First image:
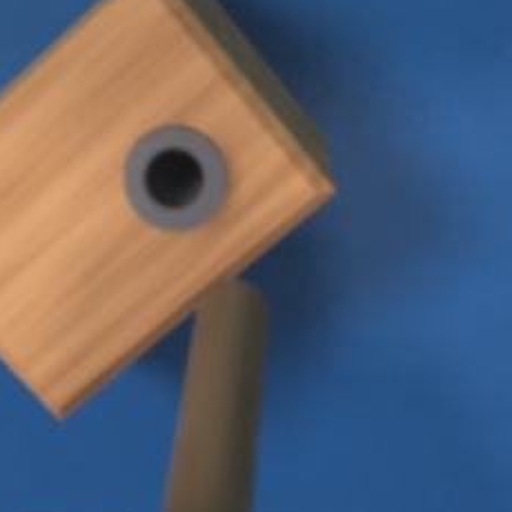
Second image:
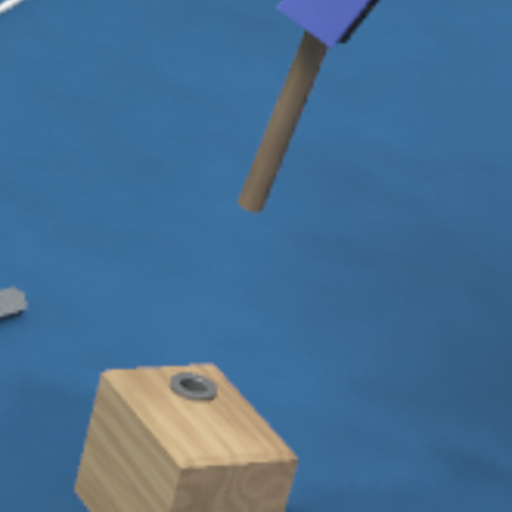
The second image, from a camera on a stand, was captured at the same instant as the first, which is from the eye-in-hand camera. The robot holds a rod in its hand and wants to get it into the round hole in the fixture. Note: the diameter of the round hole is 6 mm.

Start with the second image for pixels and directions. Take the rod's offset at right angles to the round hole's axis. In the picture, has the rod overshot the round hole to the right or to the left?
It has overshot to the right.
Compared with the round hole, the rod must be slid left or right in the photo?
Left
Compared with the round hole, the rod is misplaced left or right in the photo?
Right
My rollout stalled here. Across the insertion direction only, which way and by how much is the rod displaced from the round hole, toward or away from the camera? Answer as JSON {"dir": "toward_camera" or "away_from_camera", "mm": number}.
{"dir": "away_from_camera", "mm": 6.1}
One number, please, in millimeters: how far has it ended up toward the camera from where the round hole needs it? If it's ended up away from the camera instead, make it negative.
-6.1 mm
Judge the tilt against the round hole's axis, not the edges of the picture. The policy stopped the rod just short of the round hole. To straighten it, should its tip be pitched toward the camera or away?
Its tip should be pitched toward the camera.
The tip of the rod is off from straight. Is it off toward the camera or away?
away
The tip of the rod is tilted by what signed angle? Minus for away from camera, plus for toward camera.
-3°
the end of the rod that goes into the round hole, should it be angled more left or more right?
right
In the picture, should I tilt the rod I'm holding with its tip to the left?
No
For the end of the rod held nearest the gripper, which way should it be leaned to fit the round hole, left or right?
left
